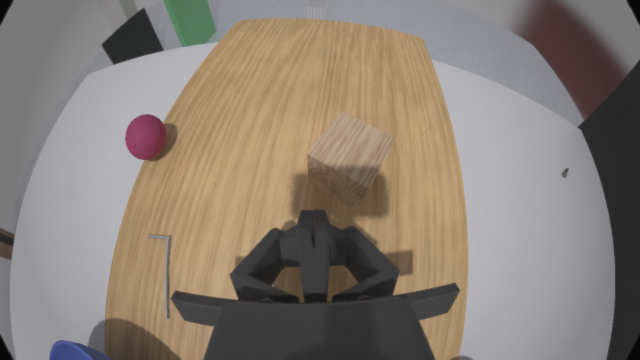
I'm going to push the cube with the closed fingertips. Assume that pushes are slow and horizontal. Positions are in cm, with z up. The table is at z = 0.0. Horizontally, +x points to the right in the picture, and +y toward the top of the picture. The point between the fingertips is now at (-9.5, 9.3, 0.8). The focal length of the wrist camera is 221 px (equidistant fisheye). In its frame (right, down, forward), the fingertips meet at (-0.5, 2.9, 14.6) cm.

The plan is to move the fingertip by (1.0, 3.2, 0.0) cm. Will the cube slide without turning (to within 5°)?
No
